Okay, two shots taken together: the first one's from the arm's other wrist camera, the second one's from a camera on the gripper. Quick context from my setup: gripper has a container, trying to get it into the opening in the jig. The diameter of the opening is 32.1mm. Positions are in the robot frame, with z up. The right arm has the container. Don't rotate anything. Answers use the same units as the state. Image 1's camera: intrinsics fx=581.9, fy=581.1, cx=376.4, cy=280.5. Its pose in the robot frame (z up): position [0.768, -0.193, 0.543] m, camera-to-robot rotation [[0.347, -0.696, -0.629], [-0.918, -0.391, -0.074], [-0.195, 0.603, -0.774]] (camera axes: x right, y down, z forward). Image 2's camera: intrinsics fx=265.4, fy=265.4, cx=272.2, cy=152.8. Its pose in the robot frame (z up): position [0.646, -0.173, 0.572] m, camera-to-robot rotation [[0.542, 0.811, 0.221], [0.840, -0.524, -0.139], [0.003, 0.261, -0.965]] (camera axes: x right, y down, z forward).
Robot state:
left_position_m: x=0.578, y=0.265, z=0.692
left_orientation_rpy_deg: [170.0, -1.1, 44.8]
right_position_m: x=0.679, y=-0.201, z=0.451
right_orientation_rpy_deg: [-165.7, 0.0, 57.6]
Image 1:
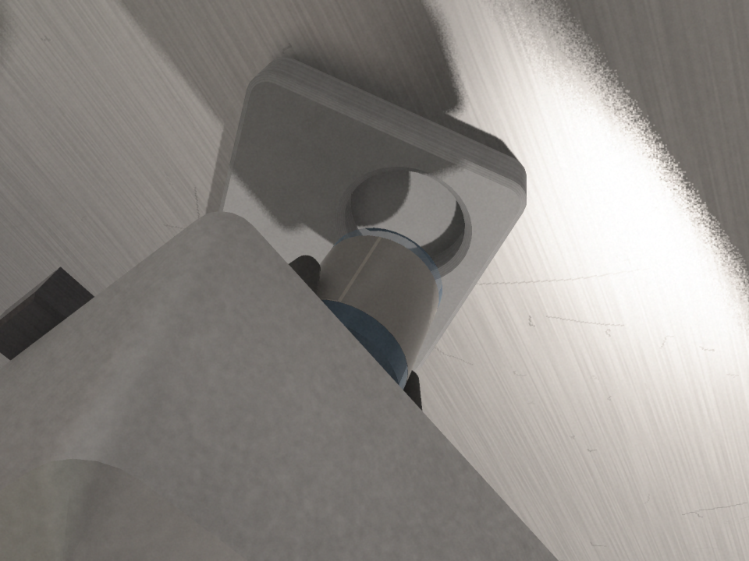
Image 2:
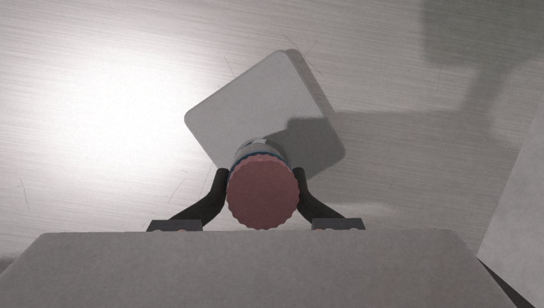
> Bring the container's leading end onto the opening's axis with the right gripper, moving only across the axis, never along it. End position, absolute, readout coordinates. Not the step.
x=0.683, y=-0.201, z=0.451
